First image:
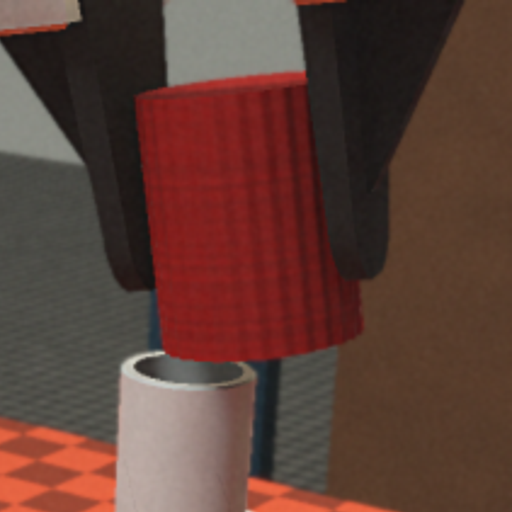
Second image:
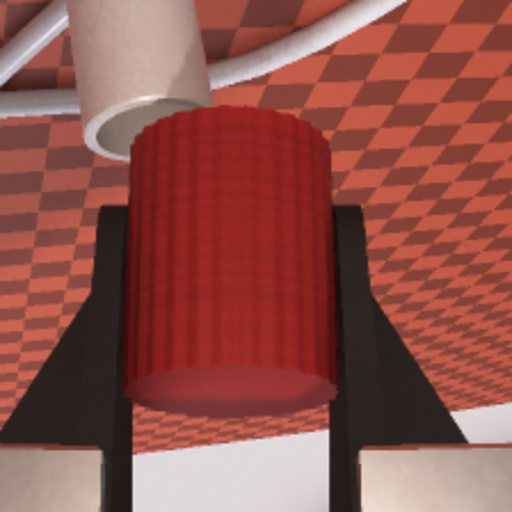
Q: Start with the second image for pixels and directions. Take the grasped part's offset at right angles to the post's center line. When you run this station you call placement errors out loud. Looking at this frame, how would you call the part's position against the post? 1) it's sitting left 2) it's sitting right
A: 2
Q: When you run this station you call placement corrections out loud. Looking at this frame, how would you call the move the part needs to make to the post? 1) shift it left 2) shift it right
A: 1
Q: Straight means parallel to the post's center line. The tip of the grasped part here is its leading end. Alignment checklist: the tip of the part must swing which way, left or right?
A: left
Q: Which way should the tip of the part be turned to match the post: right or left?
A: Left
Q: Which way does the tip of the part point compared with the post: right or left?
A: Right
